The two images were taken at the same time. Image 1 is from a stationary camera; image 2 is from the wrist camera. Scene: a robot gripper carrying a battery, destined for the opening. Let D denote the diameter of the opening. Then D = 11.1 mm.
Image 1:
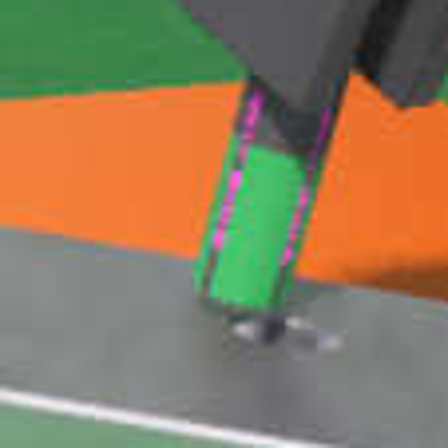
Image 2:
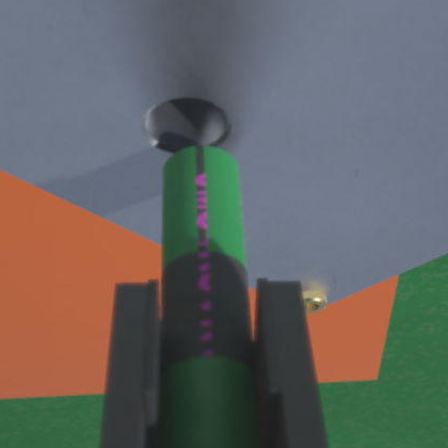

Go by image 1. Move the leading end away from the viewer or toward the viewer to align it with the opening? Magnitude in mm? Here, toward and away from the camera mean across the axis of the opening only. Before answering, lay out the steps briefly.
Image 1: leading end at (238, 291), opening at (284, 332)
Image 2: leading end at (200, 170), opening at (186, 127)
Let g be the gap along the axis, d the offset away from image 1's camera, and s the offset to the right in image 1
s ≈ -5.6 mm
In image 1 it looks 3.4 mm out along the axis: 0.97 g + 0.25 d = 3.4
In image 2 it looks 1.9 mm across the axis (right is positive): -0.72 d - 0.7 s = 1.9
Solving: g = 2.8 mm, d = 2.8 mm
Answer: Toward, 2.8 mm

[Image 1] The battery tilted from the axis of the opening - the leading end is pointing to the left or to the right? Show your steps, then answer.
Leading end at (238, 291)
20 mm back along its center line: (286, 117)
If it were straight, that would be at (273, 110)
The difference has a component of 14.9 px to the right
At about 9.56 px/mm, that's 14.9 / 9.56 = 1.6 mm
Its tail end leans asin(1.6 / 20) = 5° that way, so its leading end points to the left
Answer: Left

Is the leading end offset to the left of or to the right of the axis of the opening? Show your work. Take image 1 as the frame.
Leading end at (238, 291), opening at (284, 332)
Gap along the axis ≈ 2.8 mm
Pushed straight in, it lands at (233, 316)
Its miss has a component of 53.3 px to the left
Scale that way ≈ 9.46 px/mm
Offset = 53.3 / 9.46 = 5.6 mm
Answer: Left

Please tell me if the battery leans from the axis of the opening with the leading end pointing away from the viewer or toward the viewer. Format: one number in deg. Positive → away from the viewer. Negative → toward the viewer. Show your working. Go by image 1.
Leading end at (238, 291)
20 mm back along its center line: (286, 117)
If it were straight, that would be at (273, 110)
The difference has a component of 3.4 px toward the viewer
At about 2.08 px/mm, that's 3.4 / 2.08 = 1.6 mm
Its tail end leans asin(1.6 / 20) = 5° that way, so its leading end points away from the viewer
Answer: 5
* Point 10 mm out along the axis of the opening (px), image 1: (302, 242)
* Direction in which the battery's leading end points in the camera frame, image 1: [-0.20, 0.88, 0.42]
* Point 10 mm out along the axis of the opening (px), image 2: (187, 188)
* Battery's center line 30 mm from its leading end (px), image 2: (207, 372)
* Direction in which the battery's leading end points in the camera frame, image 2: [-0.02, -0.67, 0.74]
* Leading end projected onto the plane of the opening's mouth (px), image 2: (200, 154)

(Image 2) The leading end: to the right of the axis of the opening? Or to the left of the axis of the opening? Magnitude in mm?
Right, 1.8 mm

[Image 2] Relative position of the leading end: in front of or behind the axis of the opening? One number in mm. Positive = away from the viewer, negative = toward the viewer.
6.0

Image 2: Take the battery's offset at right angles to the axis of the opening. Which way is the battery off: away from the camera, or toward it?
away
